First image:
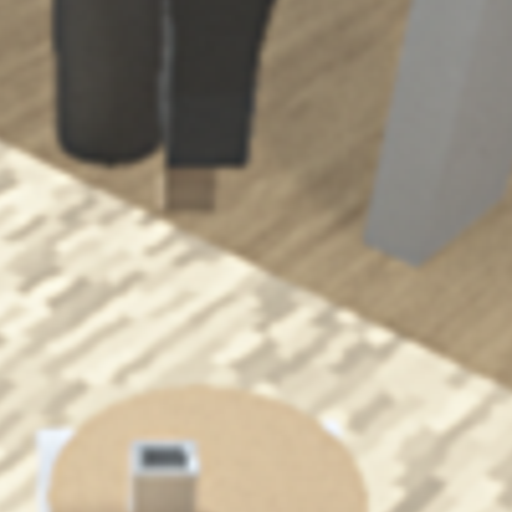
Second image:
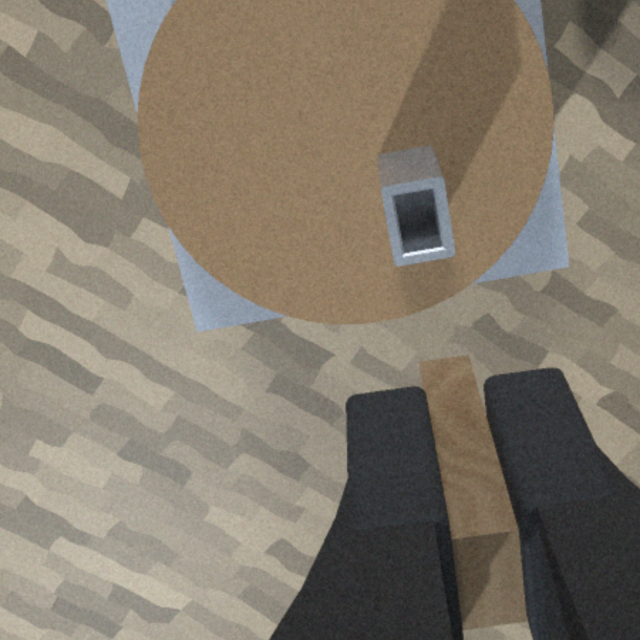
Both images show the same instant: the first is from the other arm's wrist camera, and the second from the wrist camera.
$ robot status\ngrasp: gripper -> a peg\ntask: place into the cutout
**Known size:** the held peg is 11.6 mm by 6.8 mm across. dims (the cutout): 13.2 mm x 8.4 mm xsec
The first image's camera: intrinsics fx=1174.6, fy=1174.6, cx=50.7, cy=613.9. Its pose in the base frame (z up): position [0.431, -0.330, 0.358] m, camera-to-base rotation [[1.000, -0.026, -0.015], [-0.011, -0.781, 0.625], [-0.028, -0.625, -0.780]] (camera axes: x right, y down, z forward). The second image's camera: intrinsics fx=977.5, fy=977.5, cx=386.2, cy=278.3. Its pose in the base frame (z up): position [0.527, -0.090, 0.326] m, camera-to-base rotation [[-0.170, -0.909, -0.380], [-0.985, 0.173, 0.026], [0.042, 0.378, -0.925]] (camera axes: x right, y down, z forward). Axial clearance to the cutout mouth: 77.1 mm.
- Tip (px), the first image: (187, 203)
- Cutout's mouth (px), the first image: (164, 456)
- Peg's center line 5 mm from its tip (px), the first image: (189, 183)
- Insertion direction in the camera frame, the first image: [0.03, 0.62, 0.78]
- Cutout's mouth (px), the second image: (418, 222)
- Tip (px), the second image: (448, 395)
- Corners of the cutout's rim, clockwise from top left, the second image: (393, 196), (433, 189), (443, 247), (404, 254)
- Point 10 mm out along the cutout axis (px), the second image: (422, 238)
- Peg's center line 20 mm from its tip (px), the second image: (466, 478)
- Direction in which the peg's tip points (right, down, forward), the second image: [-0.05, -0.38, 0.92]
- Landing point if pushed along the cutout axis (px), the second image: (411, 216)
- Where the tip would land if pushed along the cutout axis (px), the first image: (170, 453)
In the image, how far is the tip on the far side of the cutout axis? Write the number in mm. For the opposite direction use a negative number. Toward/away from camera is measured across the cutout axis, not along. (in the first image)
1.5
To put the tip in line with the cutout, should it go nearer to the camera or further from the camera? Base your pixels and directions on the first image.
Nearer
